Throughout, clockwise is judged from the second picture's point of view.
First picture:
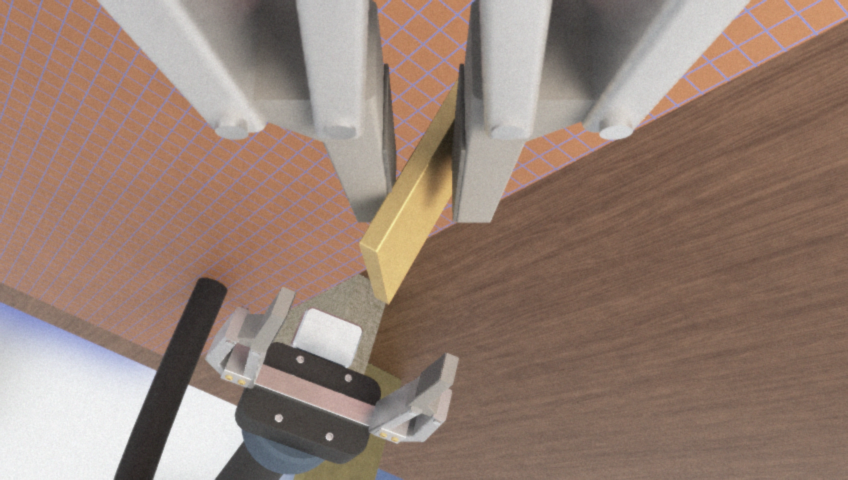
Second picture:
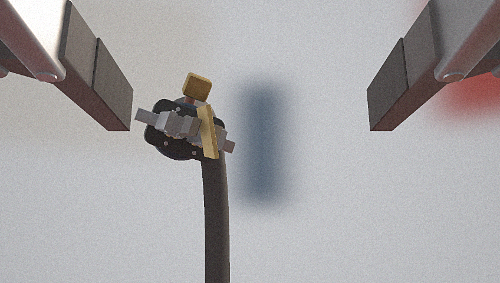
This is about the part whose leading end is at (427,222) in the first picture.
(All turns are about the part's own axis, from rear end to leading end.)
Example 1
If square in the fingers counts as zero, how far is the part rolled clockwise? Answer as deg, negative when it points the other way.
-29
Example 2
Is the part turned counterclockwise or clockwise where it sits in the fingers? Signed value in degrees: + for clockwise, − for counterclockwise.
-29
